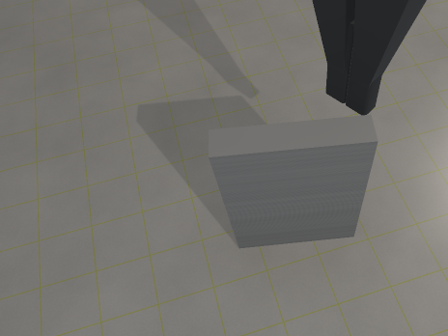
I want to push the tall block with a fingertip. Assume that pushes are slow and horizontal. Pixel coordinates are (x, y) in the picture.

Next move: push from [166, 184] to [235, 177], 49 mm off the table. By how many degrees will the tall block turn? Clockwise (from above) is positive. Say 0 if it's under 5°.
0
